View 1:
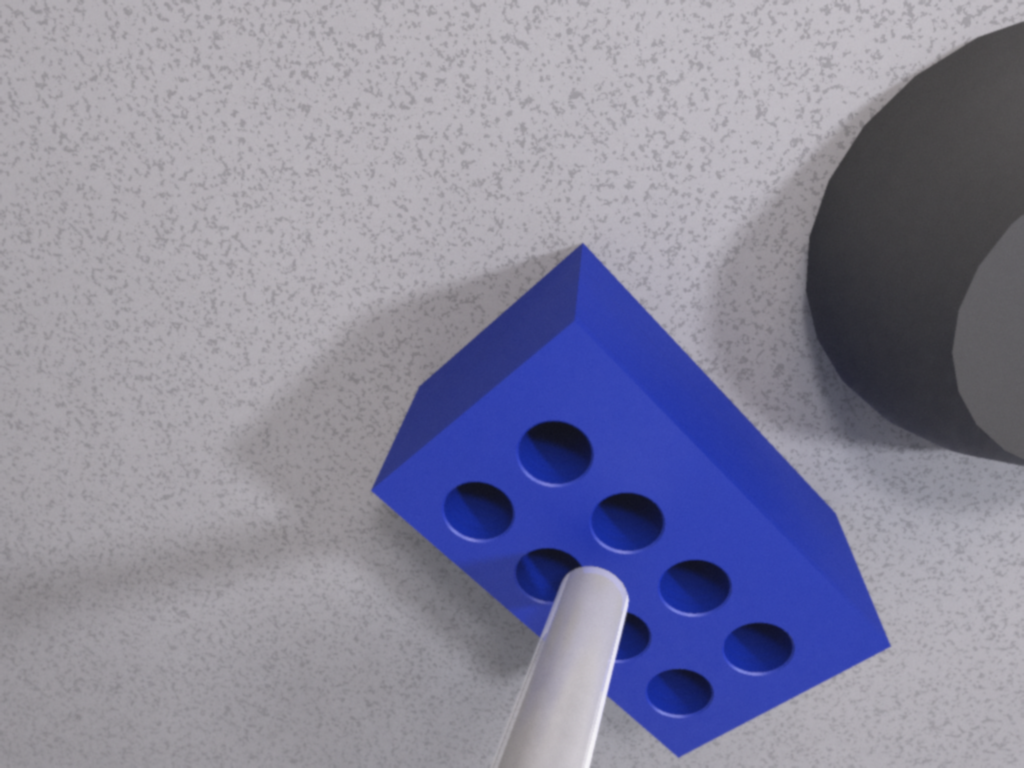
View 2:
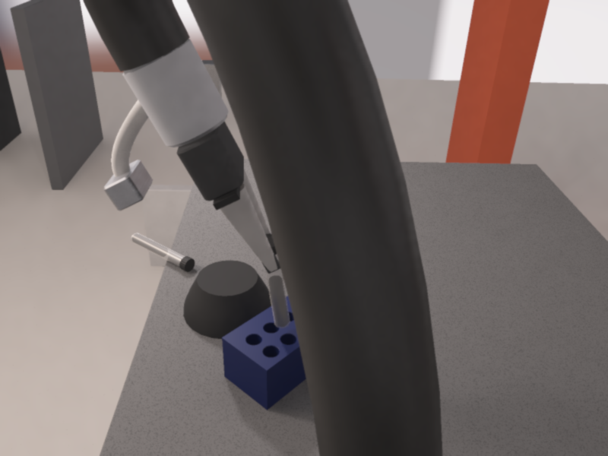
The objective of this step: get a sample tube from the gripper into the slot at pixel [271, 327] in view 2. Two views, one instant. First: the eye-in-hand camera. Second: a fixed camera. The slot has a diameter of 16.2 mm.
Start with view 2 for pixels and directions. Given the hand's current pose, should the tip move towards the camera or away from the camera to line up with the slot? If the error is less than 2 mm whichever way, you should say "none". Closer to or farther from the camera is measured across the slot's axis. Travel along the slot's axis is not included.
away
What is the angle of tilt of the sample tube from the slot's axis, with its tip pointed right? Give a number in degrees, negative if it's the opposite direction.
6.6
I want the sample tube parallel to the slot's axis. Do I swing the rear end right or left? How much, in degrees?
right, 6.6 degrees
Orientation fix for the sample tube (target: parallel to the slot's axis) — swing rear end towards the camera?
no
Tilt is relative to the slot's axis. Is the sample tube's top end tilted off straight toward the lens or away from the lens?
Toward the lens, 9.5 degrees.
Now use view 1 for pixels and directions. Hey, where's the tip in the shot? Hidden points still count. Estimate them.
[594, 594]
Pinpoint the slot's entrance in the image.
[627, 523]
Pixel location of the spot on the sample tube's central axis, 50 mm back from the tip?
[542, 762]
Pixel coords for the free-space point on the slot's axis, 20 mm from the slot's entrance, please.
[628, 581]
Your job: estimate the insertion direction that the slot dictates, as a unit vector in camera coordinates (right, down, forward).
[0.11, -0.45, 0.89]
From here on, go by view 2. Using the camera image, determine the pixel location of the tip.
[282, 322]
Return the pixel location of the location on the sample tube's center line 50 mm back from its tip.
[276, 288]
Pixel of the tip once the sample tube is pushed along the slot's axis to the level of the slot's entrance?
[282, 331]
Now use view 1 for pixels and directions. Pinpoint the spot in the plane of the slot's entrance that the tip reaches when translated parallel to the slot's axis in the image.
[595, 560]
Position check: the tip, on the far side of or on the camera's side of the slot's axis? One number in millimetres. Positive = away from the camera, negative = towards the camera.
11
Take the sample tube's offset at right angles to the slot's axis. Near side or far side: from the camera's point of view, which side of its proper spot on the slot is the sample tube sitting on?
Far side
